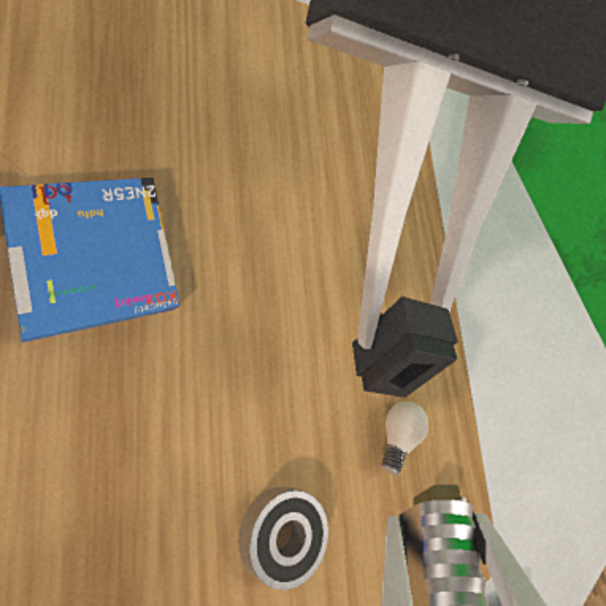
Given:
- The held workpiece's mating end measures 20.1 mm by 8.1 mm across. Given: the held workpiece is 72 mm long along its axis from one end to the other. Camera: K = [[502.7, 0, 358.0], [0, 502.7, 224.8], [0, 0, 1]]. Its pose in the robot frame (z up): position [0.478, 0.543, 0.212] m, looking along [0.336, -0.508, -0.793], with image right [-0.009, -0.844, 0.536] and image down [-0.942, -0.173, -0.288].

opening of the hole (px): x=409, y=376
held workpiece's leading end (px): x=433, y=492
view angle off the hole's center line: 65°
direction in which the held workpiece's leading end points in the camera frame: [-0.02, -0.72, 0.70]
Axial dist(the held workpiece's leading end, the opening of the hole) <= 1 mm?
no
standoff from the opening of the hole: 43.5 mm
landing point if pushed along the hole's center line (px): x=408, y=375
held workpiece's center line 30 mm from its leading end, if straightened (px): x=455, y=598
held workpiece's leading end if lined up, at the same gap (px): x=434, y=492
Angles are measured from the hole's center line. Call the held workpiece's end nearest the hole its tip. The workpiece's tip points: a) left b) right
b
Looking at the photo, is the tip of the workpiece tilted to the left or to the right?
To the right.
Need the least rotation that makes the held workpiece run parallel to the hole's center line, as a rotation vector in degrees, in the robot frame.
[2, 2, 5]
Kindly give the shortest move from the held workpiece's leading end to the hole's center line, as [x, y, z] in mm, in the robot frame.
[-0.2, -0.6, -0.4]
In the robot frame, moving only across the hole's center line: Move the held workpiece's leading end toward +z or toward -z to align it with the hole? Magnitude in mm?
-z, 0.4 mm
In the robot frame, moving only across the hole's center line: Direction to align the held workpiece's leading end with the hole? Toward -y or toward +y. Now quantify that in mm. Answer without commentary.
-y, 0.6 mm
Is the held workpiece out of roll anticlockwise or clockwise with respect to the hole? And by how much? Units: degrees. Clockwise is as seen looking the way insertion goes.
anticlockwise, 9°
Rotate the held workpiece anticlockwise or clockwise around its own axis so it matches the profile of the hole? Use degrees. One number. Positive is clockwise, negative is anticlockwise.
+9
